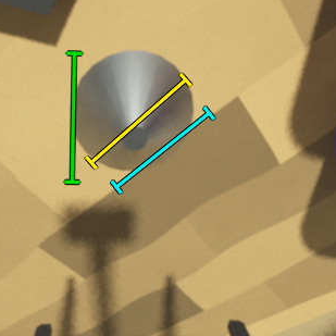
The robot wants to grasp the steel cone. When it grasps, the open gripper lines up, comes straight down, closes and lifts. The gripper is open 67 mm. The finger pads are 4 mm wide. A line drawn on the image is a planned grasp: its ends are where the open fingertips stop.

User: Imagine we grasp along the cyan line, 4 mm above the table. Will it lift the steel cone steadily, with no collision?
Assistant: No
